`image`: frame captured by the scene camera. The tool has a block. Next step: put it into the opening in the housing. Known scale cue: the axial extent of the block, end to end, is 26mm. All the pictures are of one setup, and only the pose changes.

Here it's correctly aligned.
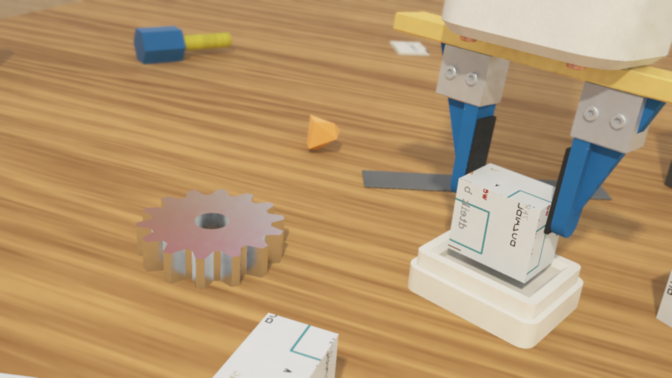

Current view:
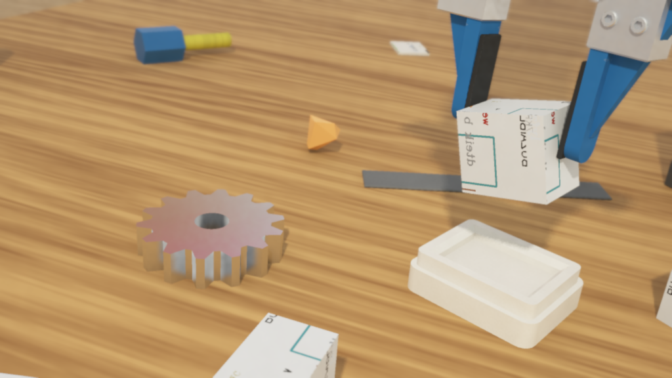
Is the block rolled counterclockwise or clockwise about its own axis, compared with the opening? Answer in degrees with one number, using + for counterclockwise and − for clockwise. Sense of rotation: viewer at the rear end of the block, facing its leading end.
-3

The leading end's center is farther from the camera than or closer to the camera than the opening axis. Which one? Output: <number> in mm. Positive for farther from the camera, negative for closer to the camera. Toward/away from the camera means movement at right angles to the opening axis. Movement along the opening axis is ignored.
-8

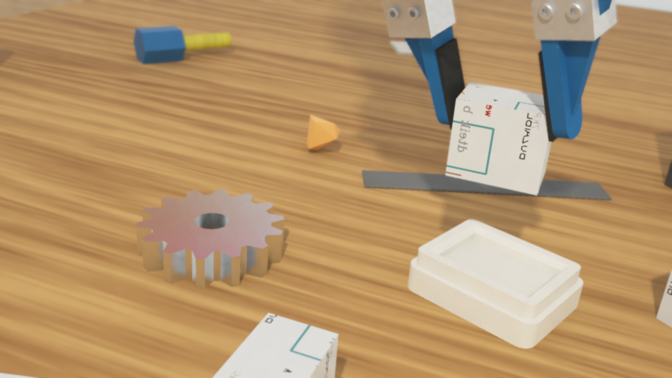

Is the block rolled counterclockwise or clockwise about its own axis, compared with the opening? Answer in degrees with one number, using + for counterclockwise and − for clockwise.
20

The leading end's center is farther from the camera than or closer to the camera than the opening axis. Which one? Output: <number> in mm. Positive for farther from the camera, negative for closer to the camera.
4

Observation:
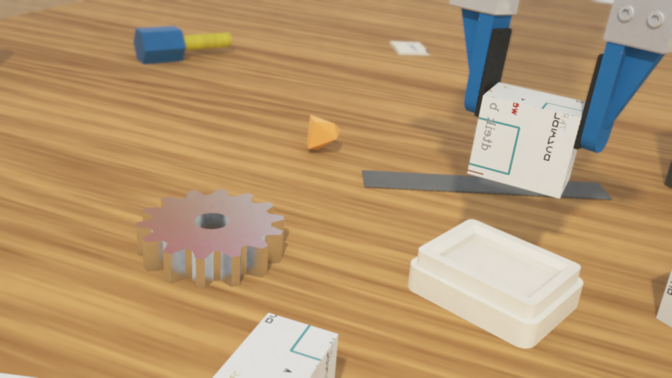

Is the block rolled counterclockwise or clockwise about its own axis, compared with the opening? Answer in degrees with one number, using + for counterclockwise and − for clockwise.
16

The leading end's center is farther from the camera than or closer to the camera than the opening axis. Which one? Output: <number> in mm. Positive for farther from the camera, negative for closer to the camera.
3
